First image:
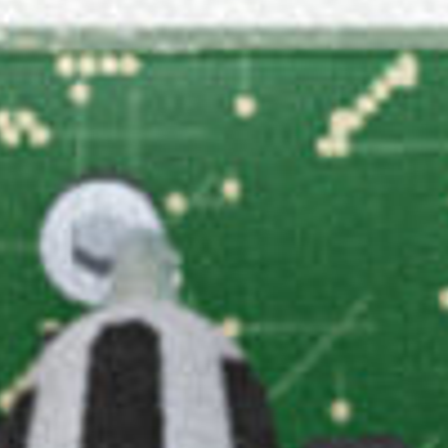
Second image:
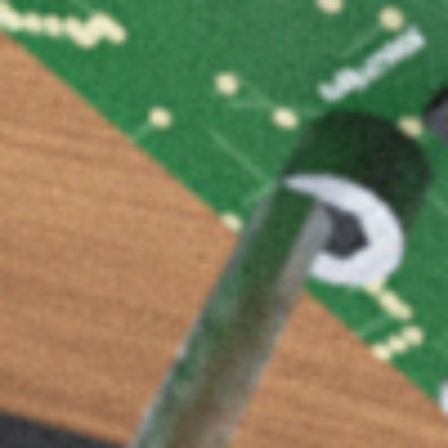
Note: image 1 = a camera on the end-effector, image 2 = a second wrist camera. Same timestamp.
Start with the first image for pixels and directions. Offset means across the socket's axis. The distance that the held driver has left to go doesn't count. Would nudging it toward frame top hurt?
No
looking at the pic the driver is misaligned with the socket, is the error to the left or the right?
to the right
